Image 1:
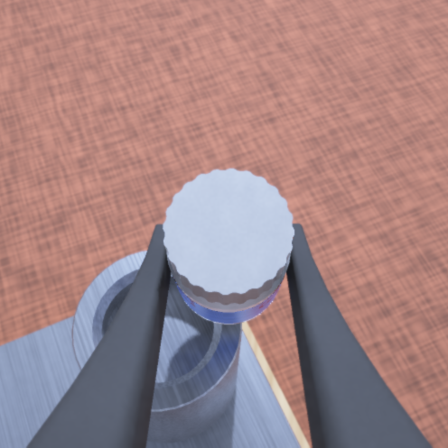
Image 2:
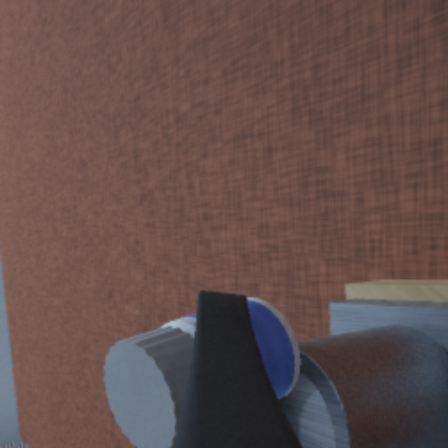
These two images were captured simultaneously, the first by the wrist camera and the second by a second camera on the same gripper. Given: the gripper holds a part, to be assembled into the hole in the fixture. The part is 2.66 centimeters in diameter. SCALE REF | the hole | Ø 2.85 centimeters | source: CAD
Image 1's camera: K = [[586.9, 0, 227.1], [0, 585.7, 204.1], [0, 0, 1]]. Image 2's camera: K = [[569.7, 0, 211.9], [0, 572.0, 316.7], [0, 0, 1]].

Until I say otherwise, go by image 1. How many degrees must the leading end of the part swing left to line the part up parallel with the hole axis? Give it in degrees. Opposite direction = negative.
+2
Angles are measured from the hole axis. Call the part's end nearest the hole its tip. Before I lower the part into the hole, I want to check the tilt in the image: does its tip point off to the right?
Yes
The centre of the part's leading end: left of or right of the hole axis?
right
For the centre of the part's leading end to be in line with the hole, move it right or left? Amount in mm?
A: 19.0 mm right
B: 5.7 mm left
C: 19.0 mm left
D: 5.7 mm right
C
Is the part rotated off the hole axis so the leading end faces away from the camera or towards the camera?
away
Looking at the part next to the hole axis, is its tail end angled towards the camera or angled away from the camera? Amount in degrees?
towards, 13 degrees
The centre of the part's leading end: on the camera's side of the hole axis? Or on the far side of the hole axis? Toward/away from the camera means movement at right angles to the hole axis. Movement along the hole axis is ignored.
far side
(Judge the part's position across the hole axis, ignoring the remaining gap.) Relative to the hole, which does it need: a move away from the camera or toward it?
toward
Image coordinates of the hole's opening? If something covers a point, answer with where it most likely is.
[157, 323]
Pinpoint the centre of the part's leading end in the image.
[228, 272]
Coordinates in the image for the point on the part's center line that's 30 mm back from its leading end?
[228, 242]
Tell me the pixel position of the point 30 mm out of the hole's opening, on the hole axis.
[145, 273]
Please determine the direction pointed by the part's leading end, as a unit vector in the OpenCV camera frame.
[0.00, 0.32, 0.95]
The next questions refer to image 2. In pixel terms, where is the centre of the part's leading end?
[263, 347]
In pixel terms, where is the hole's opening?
[291, 427]
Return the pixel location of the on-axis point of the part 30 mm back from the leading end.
[172, 384]
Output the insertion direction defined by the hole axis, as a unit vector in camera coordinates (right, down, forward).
[0.86, -0.12, 0.50]
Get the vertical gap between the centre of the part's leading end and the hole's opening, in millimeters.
4.6 mm
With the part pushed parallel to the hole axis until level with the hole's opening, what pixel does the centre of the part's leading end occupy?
[278, 344]
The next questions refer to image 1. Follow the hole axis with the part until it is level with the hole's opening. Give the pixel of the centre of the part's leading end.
[228, 280]
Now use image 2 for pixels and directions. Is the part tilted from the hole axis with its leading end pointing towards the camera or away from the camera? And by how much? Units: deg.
away, 9 degrees
